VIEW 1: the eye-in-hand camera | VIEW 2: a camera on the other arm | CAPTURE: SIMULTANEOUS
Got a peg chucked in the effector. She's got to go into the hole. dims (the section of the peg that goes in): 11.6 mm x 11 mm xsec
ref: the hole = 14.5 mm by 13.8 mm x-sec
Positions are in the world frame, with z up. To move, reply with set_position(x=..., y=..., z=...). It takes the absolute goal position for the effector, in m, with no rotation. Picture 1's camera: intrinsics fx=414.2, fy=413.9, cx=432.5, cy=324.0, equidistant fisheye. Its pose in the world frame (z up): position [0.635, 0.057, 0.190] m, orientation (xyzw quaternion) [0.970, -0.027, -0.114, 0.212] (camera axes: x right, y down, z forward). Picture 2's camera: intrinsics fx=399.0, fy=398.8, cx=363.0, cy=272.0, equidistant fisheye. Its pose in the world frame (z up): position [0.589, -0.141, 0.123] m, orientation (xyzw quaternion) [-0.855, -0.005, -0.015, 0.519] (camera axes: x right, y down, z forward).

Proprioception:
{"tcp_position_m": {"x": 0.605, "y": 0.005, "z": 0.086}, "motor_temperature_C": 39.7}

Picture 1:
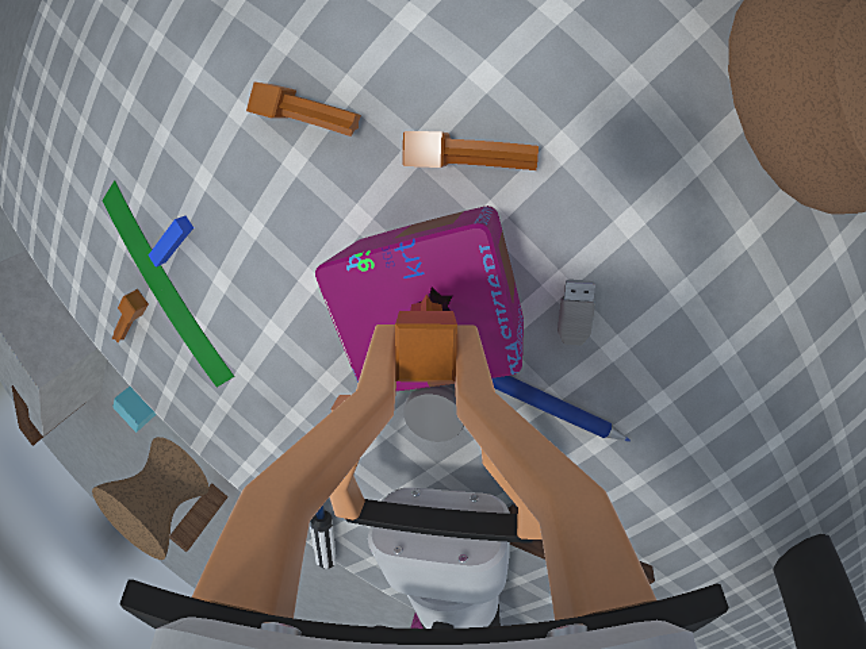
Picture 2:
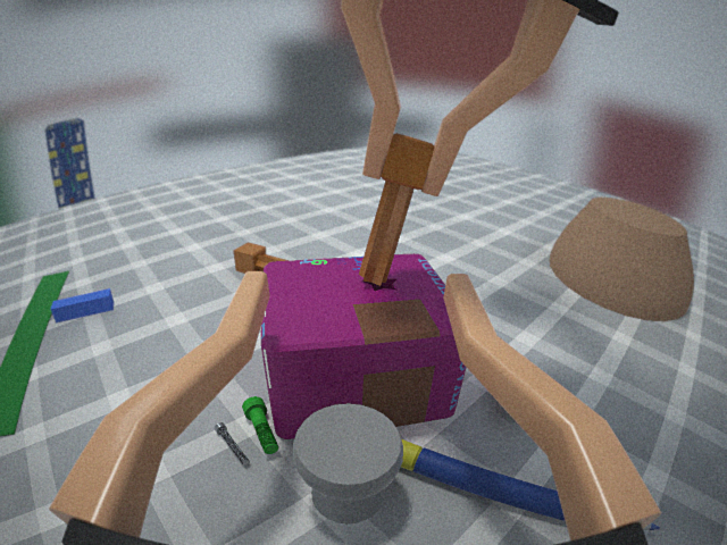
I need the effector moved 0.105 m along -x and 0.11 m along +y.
set_position(x=0.500, y=0.115, z=0.086)

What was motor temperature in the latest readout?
39.7 C

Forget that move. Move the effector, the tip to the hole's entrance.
set_position(x=0.609, y=0.006, z=0.084)
